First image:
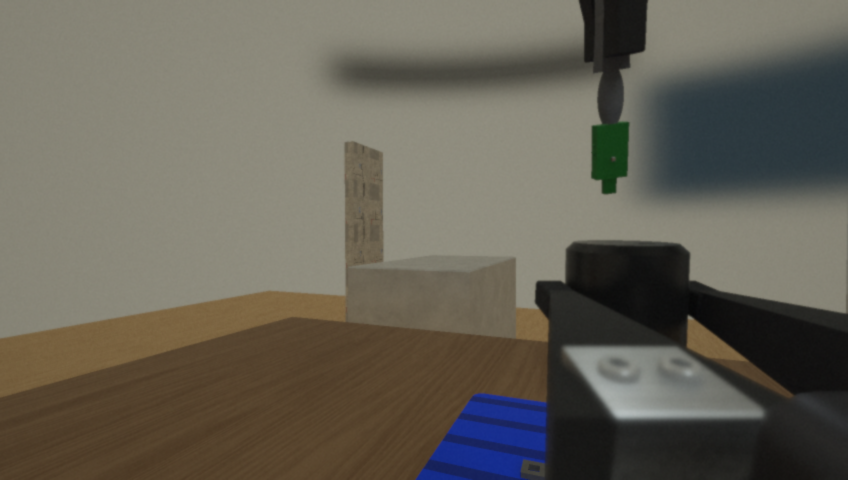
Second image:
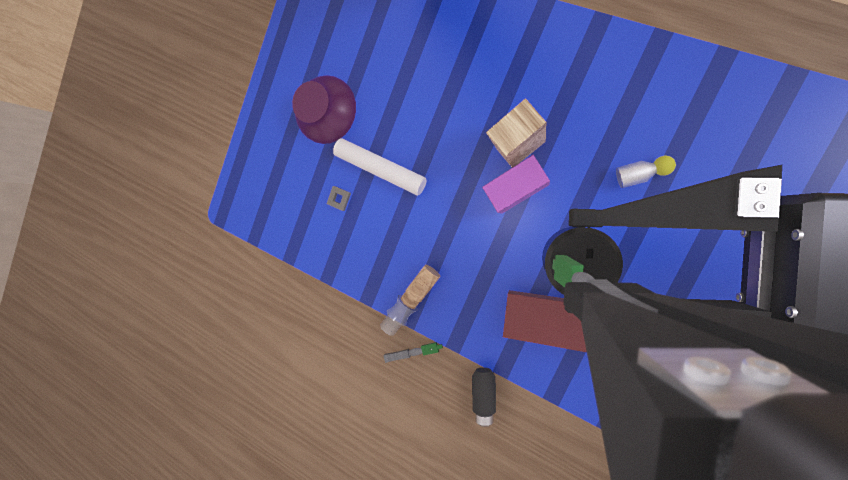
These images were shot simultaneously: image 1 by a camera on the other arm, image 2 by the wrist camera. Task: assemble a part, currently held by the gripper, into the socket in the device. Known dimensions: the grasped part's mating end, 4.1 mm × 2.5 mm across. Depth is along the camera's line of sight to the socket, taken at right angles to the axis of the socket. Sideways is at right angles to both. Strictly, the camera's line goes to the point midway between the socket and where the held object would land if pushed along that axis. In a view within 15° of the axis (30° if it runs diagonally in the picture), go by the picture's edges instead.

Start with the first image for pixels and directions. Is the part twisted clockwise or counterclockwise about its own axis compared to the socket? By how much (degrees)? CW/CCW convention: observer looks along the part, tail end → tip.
0 degrees

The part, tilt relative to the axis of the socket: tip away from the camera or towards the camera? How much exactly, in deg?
away, 18 degrees

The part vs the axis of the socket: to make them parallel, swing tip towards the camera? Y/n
yes

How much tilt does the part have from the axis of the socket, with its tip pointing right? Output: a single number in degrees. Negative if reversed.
0

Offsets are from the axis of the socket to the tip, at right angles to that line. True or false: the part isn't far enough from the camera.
False

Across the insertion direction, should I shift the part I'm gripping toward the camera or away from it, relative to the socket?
I should shift it toward the camera.

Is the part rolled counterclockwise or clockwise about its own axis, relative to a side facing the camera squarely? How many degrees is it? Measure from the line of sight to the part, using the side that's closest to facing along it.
Hard to tell from this view: somewhere between 0 degrees and 36 degrees counterclockwise. I'd look again from closer, or from another side.

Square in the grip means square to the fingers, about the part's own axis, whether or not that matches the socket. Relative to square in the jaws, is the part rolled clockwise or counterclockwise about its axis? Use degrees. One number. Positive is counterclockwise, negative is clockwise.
0

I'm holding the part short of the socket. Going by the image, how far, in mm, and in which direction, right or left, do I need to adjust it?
11 mm, right

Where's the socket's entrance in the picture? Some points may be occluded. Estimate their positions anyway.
(645, 243)

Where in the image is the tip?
(608, 193)

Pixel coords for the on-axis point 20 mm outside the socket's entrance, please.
(647, 177)

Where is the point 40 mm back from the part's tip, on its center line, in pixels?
(611, 67)

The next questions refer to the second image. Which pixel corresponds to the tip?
(555, 264)

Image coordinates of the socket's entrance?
(589, 253)

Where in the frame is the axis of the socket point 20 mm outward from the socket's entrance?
(597, 257)

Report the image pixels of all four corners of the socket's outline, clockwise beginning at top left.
(586, 248), (593, 248), (593, 258), (586, 258)

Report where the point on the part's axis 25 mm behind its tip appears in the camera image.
(578, 280)

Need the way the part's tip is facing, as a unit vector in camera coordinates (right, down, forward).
[-0.03, -0.18, 0.98]

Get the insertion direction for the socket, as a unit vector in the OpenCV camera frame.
[0.25, -0.04, 0.97]

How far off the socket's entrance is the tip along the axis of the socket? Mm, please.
16 mm

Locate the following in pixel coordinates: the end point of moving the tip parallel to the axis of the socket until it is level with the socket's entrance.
(553, 260)

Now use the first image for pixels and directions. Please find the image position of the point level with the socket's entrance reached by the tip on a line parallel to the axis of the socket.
(607, 240)
